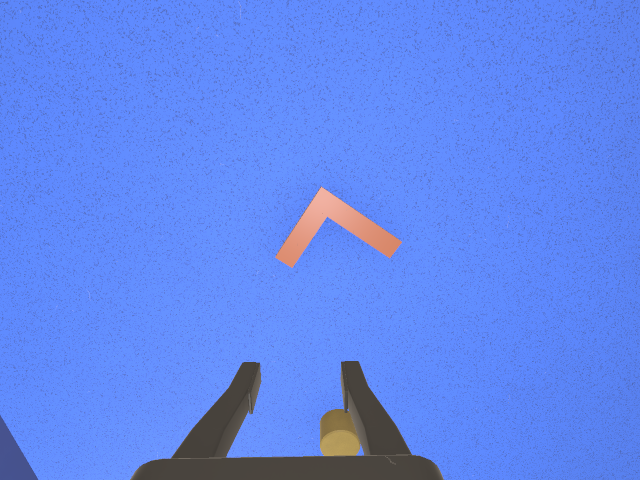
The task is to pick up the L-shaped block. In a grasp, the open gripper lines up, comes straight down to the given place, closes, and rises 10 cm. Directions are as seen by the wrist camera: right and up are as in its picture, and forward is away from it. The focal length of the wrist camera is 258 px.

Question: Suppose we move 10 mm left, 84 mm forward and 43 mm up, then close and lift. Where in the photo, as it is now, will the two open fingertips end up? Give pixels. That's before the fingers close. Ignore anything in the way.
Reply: [270, 277] and [322, 276]

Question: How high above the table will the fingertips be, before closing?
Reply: 9 mm

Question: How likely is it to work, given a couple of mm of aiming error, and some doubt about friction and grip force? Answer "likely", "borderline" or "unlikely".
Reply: unlikely
